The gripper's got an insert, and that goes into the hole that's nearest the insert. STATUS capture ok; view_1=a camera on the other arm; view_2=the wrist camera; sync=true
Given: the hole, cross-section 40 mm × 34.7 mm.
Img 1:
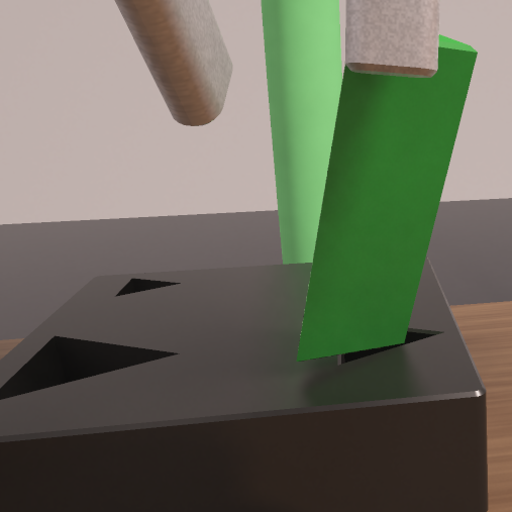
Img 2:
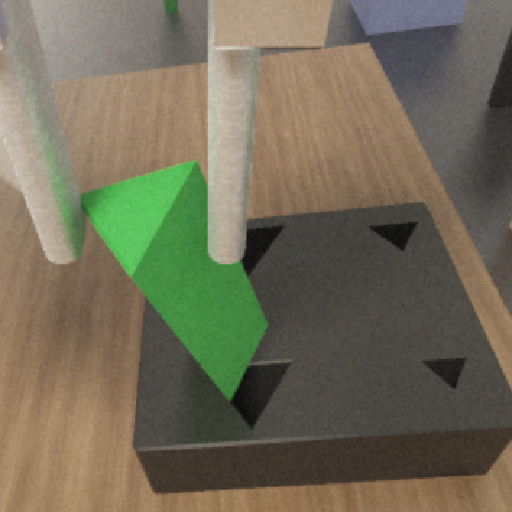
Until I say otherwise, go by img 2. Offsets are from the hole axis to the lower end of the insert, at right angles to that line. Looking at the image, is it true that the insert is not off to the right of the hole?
Yes
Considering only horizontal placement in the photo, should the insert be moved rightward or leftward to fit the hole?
It should be moved rightward.
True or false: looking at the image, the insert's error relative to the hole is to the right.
False
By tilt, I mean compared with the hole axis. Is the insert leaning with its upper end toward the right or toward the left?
Its upper end is leaning toward the left.
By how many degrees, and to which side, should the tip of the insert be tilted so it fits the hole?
13° to the left
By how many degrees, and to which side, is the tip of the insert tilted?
13° to the right
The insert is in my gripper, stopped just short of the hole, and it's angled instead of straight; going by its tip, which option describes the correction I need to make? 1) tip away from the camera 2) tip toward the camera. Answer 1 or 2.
2
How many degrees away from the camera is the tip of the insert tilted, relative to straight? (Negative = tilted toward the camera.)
14°
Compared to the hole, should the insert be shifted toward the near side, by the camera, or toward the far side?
Toward the near side, 12.8 mm.
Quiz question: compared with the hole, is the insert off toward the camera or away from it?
Away from it
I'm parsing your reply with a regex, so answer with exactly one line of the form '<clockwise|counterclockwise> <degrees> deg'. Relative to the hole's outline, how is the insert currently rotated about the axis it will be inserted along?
clockwise 2 deg
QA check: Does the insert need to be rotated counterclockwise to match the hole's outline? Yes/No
Yes
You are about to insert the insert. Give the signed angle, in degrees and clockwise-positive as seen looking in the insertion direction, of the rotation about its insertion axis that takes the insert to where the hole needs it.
-2°
